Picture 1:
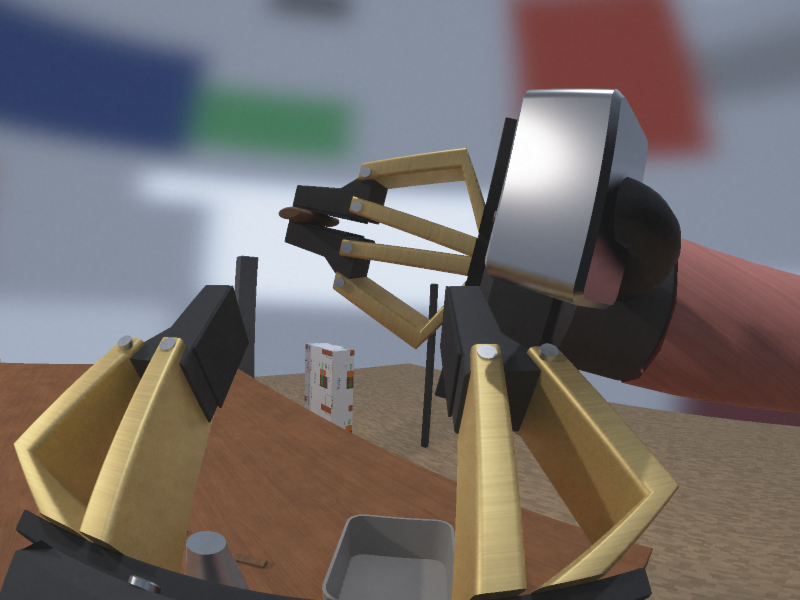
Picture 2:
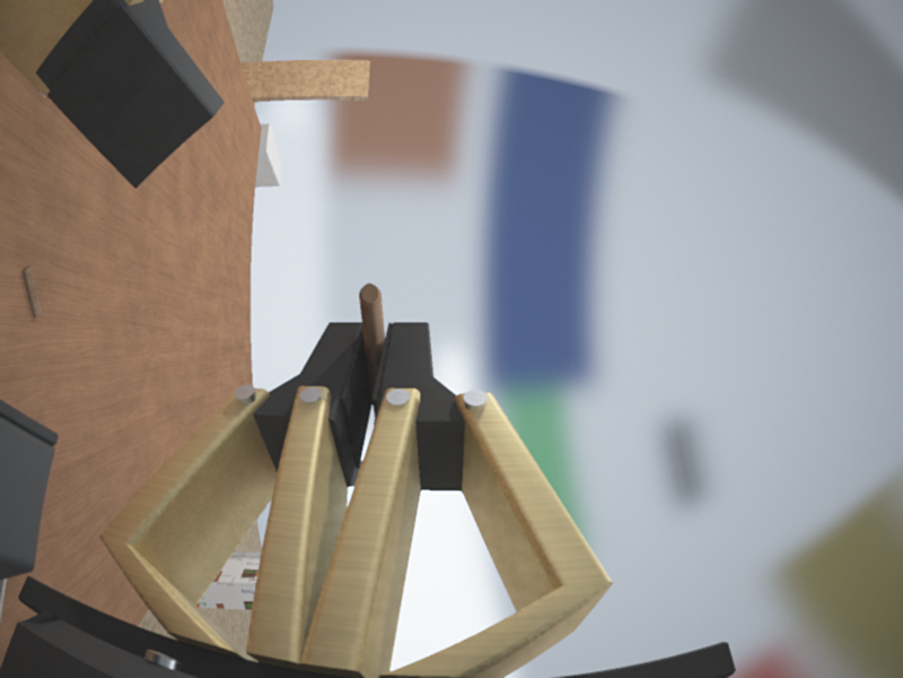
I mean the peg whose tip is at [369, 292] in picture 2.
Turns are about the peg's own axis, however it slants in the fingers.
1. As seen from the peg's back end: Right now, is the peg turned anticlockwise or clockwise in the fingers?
Clockwise
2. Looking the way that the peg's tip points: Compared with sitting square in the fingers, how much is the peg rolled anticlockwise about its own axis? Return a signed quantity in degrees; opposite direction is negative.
-13
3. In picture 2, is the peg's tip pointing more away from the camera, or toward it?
Toward
